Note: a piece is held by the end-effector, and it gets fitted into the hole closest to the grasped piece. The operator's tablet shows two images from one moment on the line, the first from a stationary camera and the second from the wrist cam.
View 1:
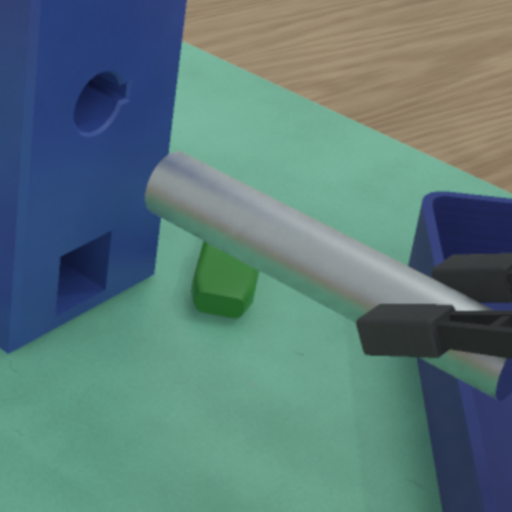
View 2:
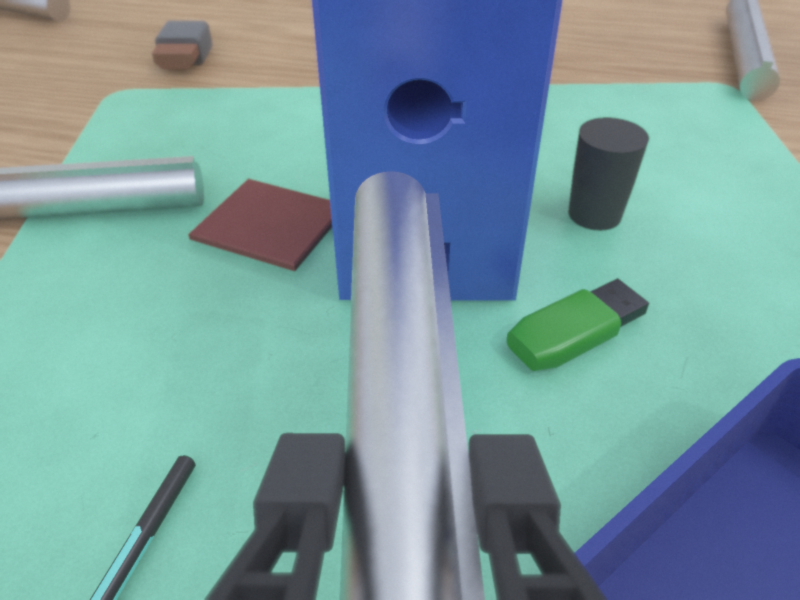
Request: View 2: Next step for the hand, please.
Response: Tilt the piece's back end 2 degrees to the left, pivoting on its tip. Move the piece 5.9 mm to the right and 5.4 mm nearer to the camera. Then slide it straight in.

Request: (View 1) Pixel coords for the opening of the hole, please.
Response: (99, 103)

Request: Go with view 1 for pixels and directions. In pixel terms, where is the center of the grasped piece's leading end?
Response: (167, 182)

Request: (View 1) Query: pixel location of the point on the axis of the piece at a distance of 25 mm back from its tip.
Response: (261, 231)

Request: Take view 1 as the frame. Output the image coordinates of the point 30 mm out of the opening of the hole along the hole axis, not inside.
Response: (201, 158)

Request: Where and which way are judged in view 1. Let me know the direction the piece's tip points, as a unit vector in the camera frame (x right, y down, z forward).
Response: [-0.76, -0.38, 0.53]

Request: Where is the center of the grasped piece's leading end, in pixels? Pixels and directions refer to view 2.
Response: (390, 202)

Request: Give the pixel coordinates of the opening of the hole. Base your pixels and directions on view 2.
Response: (419, 112)

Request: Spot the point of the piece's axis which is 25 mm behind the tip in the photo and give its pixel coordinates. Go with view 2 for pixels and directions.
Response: (392, 286)

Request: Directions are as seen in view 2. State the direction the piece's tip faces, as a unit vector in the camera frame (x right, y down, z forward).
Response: [-0.03, -0.69, 0.72]

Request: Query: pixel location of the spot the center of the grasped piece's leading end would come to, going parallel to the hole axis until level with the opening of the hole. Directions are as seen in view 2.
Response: (393, 133)

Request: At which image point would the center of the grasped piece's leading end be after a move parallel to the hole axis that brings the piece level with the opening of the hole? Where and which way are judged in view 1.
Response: (78, 133)
